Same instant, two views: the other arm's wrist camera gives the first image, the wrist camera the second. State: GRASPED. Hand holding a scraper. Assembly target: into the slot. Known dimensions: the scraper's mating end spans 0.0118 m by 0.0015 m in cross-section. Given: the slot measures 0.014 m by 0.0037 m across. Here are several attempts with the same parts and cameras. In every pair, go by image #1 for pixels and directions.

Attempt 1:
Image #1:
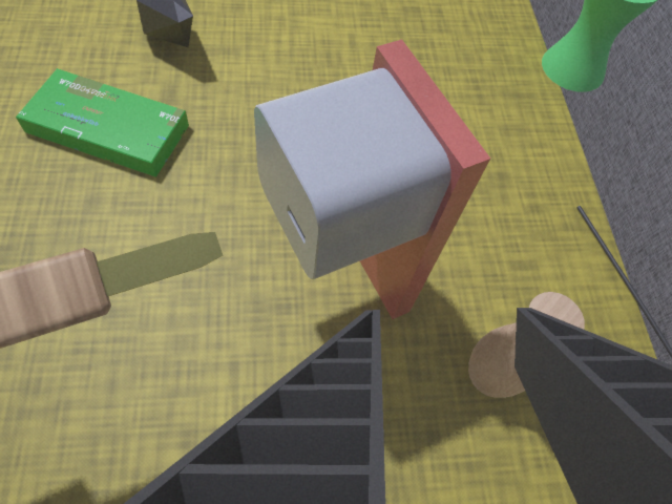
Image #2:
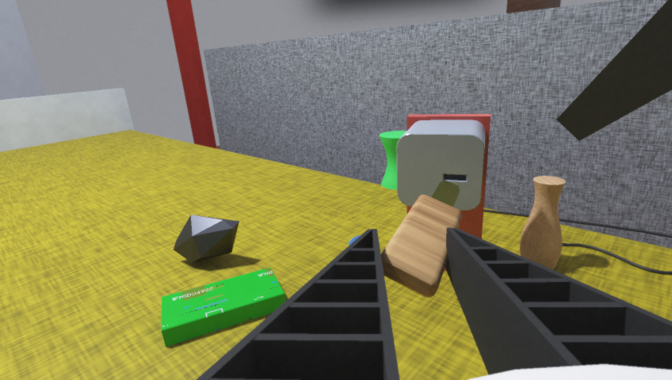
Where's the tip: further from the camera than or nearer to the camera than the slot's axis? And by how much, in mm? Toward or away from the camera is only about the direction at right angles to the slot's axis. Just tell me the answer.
5 mm nearer
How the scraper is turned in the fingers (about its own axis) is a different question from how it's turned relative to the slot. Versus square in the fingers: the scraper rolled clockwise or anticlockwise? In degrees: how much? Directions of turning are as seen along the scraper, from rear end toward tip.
20° clockwise
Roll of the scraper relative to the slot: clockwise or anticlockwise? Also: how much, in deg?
21° clockwise
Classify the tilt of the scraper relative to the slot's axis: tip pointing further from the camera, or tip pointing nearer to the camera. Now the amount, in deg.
2° nearer
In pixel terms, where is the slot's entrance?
(296, 223)

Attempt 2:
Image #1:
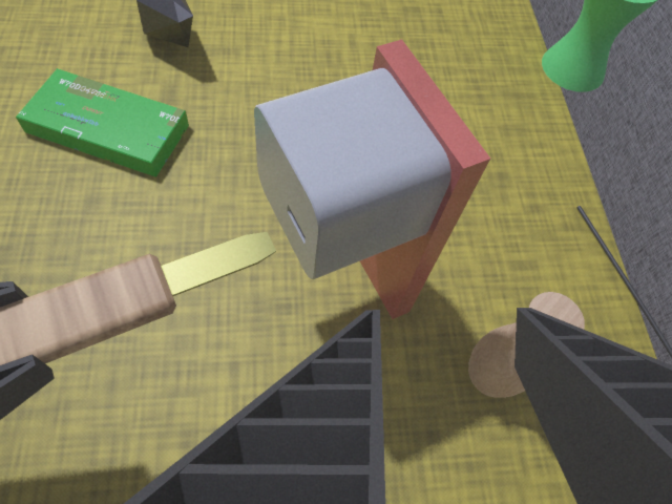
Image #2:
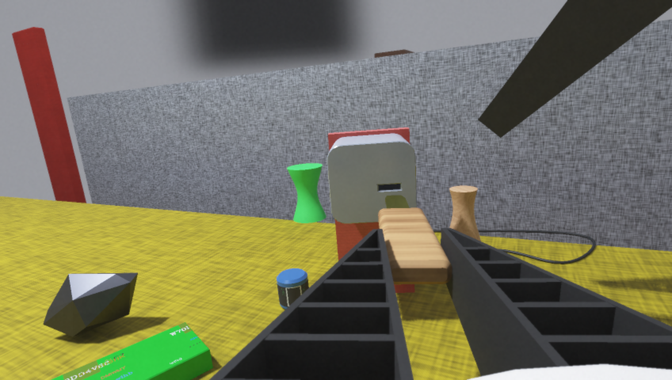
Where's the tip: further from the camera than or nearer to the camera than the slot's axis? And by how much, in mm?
2 mm further
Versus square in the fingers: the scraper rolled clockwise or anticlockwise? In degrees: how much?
0°
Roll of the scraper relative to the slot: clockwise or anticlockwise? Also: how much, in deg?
2° clockwise
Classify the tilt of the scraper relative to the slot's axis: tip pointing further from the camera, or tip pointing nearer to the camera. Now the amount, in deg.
0°
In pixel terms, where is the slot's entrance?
(296, 223)

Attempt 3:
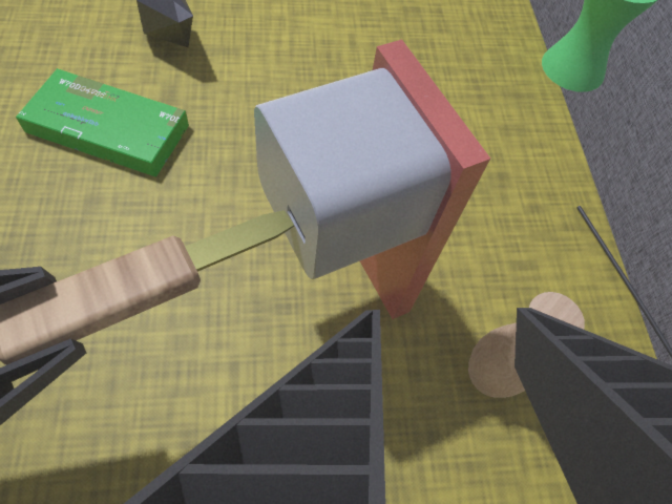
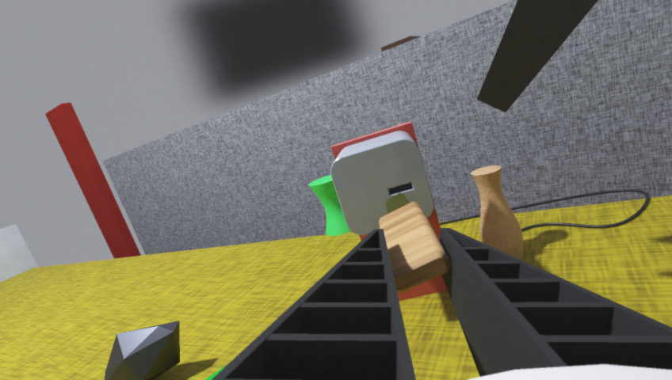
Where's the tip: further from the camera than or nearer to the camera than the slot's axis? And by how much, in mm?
5 mm further
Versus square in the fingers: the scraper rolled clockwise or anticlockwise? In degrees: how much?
27° anticlockwise
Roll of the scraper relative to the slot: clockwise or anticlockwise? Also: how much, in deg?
12° anticlockwise
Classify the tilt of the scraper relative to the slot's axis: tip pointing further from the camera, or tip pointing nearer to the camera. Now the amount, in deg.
1° further
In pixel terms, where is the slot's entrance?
(296, 223)

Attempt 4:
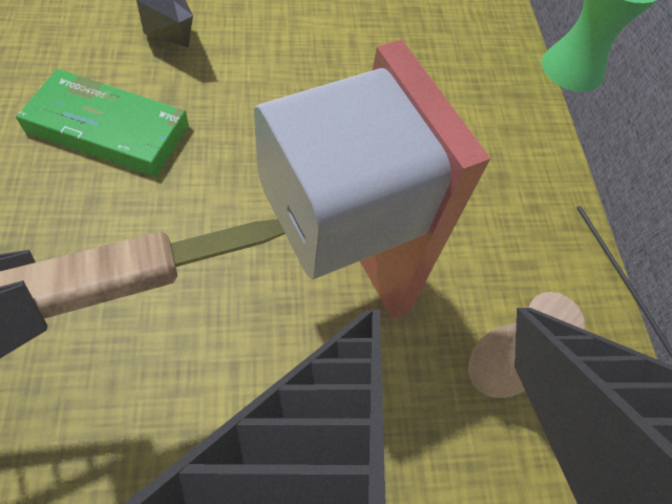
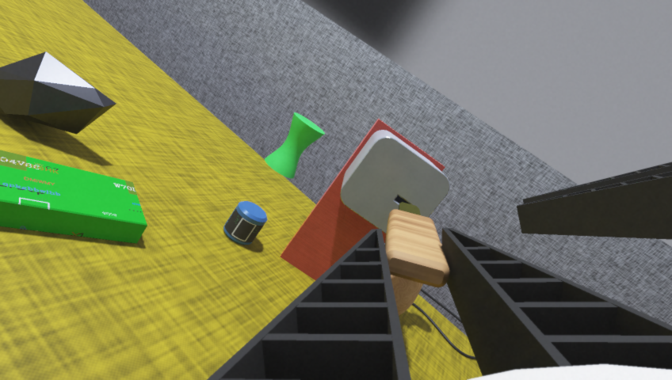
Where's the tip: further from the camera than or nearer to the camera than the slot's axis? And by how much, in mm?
2 mm nearer
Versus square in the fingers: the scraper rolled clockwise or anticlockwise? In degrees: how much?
15° clockwise
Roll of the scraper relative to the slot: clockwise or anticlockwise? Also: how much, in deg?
22° anticlockwise
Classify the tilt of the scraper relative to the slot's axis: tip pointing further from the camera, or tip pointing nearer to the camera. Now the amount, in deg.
4° nearer
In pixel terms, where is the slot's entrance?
(296, 223)
